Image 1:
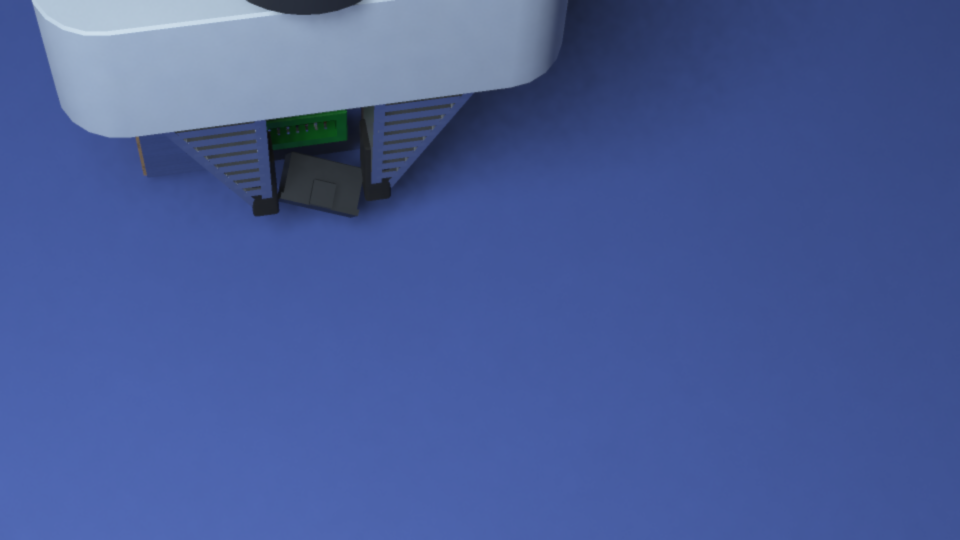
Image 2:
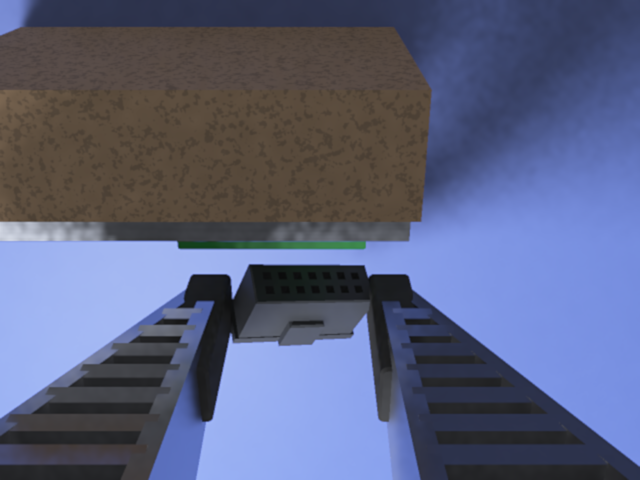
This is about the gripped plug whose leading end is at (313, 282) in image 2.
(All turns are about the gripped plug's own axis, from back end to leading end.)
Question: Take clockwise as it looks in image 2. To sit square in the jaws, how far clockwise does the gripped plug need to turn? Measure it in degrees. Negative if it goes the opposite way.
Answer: 12.7
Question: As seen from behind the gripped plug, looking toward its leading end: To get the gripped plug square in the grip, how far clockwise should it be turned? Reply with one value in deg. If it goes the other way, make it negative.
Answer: -12.7
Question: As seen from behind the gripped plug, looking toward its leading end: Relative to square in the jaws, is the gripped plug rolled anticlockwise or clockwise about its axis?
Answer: clockwise
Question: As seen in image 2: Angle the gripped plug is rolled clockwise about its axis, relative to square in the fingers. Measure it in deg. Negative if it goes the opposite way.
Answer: -12.7
